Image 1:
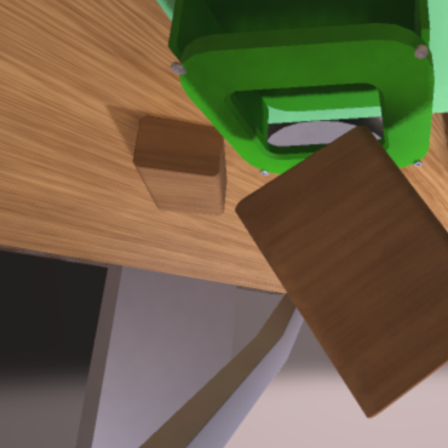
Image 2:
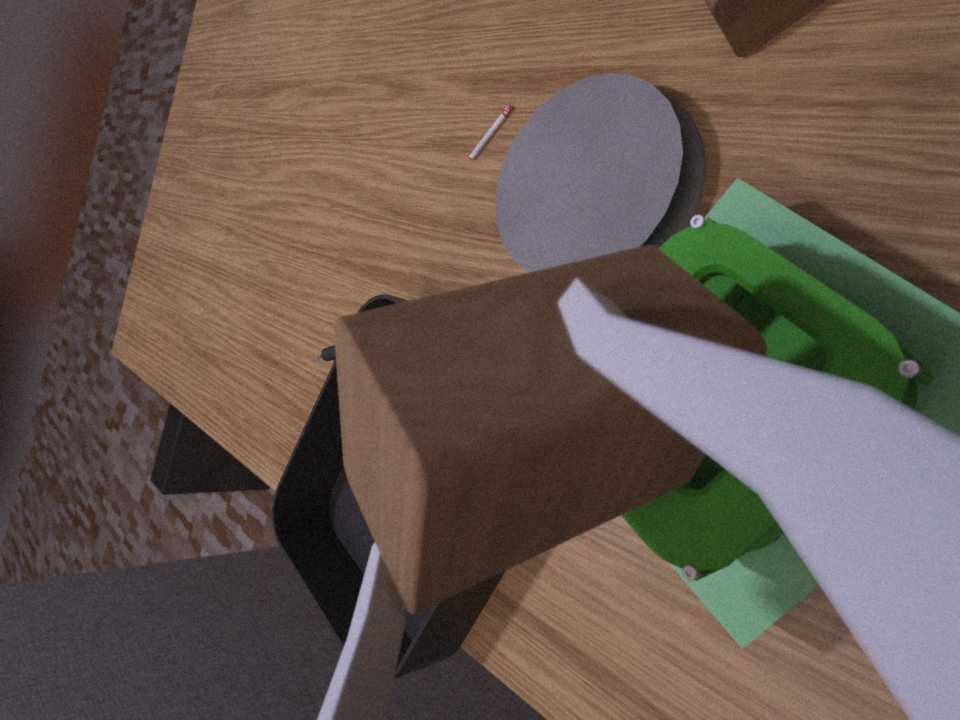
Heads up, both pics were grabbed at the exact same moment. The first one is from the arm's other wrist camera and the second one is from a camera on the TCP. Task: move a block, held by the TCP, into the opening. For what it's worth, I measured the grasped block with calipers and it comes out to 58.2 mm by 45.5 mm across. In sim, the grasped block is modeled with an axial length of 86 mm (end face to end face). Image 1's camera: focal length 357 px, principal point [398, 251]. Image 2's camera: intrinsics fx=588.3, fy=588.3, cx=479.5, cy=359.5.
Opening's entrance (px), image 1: [315, 127]
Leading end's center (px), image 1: [314, 185]
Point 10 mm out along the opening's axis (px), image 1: [315, 147]
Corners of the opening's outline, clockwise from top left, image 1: [223, 95], [377, 85], [385, 151], [269, 158]
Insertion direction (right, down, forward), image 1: [-0.05, -0.96, 0.27]
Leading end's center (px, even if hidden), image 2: [665, 368]
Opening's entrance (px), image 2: [700, 379]
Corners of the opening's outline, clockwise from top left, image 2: [710, 262], [835, 355], [691, 498], [595, 398]
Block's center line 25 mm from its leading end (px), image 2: [594, 394]
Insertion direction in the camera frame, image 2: [0.63, 0.12, 0.76]
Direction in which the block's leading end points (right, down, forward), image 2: [0.87, -0.26, 0.42]
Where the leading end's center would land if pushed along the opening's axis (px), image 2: [701, 378]
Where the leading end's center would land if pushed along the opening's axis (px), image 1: [315, 127]
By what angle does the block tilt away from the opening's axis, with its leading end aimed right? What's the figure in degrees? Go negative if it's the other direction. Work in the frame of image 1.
-32
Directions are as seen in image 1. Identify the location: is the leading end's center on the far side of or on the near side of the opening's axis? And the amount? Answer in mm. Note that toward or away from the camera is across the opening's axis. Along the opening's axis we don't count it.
0.1 mm to the far side
